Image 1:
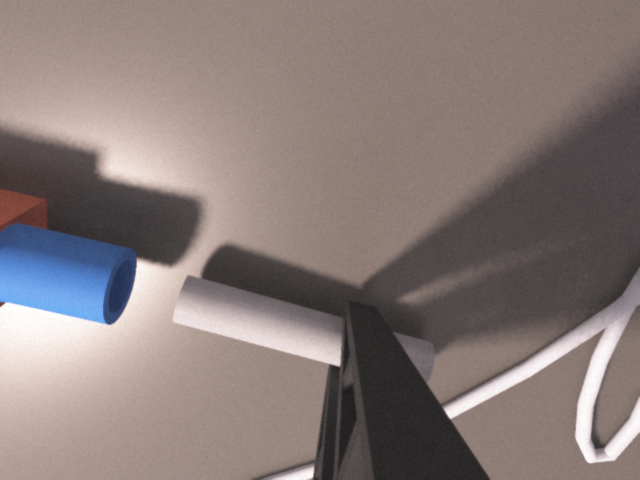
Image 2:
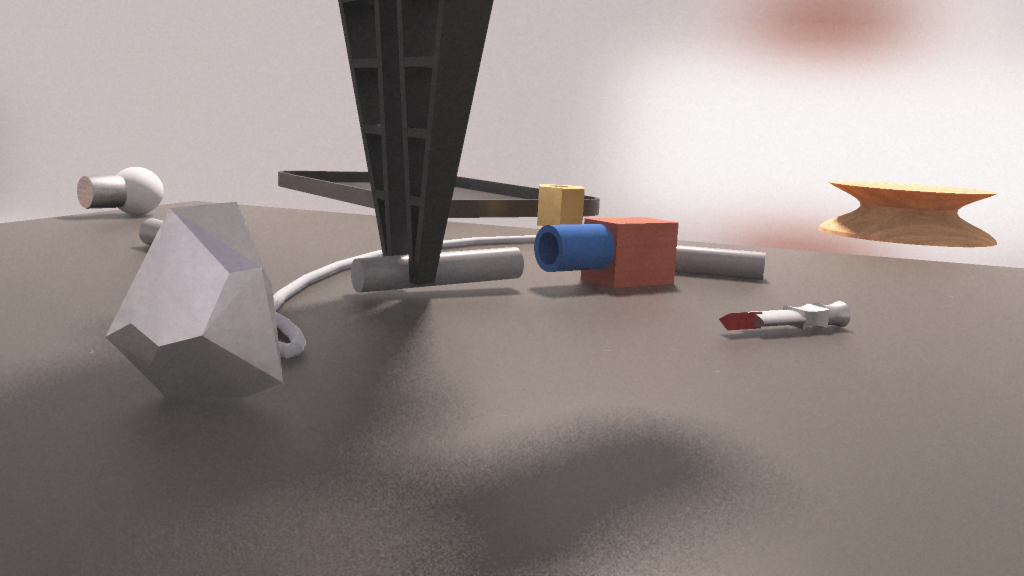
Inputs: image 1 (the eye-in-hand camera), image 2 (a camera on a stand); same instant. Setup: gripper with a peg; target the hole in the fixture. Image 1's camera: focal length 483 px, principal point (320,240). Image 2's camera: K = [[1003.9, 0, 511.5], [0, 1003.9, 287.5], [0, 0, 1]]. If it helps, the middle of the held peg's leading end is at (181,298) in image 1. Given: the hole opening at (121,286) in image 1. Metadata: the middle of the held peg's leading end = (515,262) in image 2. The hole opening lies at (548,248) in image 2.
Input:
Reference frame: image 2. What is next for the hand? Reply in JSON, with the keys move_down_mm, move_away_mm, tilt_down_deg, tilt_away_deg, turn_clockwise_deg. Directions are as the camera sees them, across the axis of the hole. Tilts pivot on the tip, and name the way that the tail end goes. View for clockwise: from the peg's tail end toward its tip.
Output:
{"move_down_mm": -4.6, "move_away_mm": -3.8, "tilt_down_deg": -2, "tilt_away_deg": -5, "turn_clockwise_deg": 0}
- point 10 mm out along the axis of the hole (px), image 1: (166,296)
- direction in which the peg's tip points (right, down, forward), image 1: [-0.95, -0.28, -0.11]
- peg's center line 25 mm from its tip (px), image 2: (454,267)
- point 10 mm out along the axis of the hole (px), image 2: (526,249)
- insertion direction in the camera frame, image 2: [0.81, -0.06, 0.58]
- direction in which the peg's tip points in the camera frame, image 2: [0.86, -0.08, 0.51]
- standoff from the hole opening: 12.1 mm
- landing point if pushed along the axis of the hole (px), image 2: (542,261)
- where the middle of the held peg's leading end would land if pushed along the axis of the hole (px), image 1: (129,286)
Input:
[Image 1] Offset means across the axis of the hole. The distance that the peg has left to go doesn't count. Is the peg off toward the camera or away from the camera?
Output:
away from the camera
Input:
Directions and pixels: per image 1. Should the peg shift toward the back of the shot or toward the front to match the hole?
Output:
Toward the front
